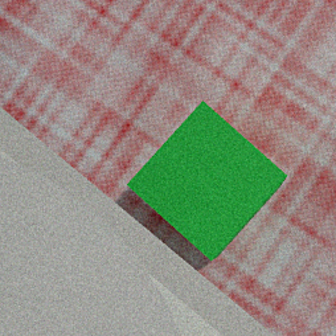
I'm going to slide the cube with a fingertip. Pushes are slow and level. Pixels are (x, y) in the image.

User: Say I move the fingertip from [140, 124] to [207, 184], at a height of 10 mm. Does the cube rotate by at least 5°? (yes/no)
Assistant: no
